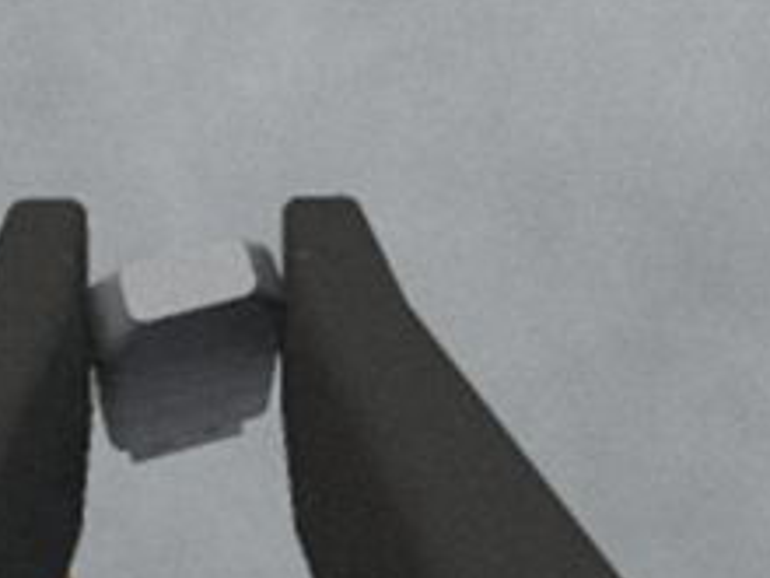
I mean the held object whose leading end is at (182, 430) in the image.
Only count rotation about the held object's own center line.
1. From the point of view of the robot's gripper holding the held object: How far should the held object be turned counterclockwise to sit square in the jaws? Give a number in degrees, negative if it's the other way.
-15
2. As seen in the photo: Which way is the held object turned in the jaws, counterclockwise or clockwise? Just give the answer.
Counterclockwise
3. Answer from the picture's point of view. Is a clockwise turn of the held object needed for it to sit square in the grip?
Yes
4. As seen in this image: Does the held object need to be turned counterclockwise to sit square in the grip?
No
